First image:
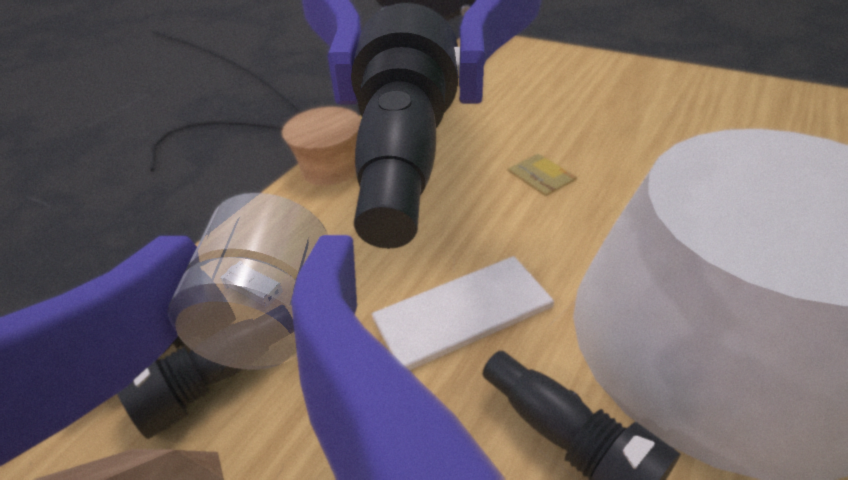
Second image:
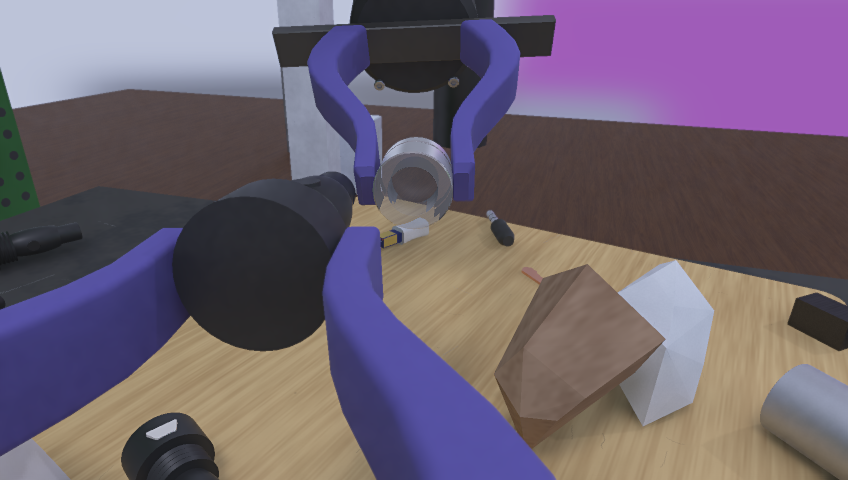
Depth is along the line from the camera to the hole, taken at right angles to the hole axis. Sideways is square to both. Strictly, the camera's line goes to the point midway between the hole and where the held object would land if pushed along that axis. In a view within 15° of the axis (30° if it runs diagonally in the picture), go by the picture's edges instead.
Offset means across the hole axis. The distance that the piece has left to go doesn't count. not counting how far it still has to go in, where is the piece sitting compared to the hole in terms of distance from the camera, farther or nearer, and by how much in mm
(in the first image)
nearer, 7.7 mm
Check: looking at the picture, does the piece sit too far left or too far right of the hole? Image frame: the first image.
Too far right
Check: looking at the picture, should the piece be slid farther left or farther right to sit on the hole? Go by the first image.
Farther left
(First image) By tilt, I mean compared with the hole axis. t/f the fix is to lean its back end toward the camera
false
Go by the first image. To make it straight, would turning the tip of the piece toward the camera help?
Yes
